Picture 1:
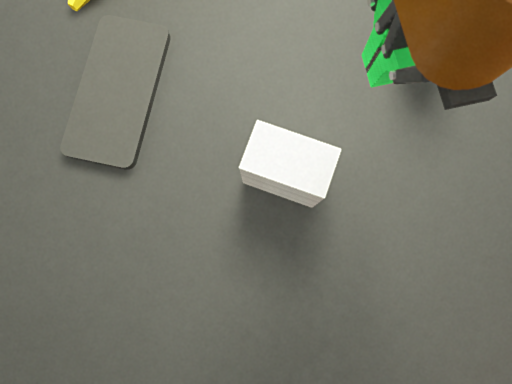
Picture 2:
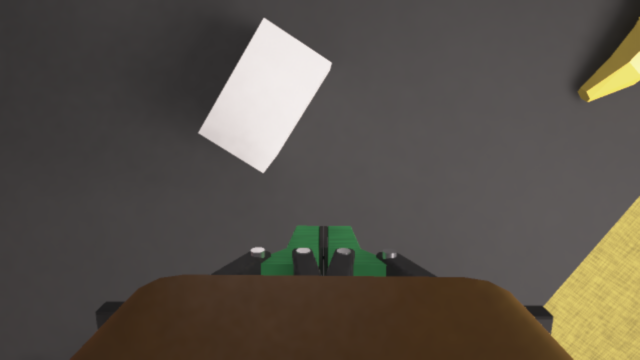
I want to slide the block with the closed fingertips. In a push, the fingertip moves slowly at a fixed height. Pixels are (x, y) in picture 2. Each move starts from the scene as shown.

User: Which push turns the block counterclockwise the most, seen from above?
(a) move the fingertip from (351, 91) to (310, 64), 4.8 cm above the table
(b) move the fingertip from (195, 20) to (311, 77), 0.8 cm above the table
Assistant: (a)

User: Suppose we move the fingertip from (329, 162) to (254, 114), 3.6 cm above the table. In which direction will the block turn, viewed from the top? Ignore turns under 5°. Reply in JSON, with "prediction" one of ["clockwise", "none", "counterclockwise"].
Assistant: {"prediction": "clockwise"}

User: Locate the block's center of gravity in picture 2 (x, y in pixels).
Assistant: (271, 97)
